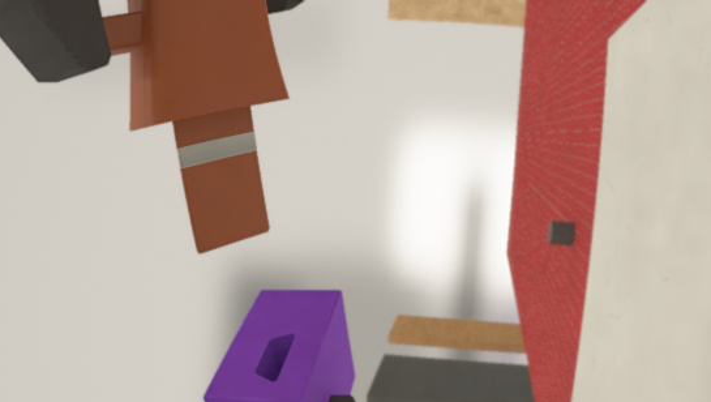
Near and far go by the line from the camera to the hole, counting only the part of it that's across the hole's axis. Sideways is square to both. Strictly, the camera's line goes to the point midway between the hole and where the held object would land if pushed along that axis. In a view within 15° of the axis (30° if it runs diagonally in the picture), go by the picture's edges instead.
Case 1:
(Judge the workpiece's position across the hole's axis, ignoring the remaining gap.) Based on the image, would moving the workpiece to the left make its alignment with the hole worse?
Yes

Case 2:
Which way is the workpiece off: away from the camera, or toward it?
away

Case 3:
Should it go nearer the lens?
Yes

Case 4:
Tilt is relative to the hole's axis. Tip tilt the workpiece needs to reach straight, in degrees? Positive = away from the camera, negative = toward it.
+12°
